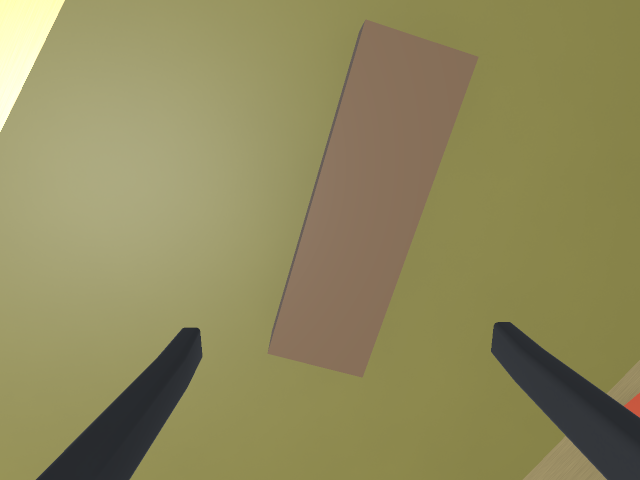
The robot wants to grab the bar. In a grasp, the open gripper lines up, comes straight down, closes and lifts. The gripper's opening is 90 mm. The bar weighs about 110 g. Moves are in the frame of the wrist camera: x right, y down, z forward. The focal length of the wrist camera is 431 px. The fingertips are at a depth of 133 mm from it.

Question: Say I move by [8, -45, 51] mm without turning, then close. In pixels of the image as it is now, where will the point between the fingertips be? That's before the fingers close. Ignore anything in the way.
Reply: [359, 207]

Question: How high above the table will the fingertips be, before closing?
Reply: 7 mm

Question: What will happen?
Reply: It's held firmly, and lifts cleanly.

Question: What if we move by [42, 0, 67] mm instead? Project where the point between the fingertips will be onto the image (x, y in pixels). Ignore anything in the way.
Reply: [428, 307]

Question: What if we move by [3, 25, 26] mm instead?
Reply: [351, 392]
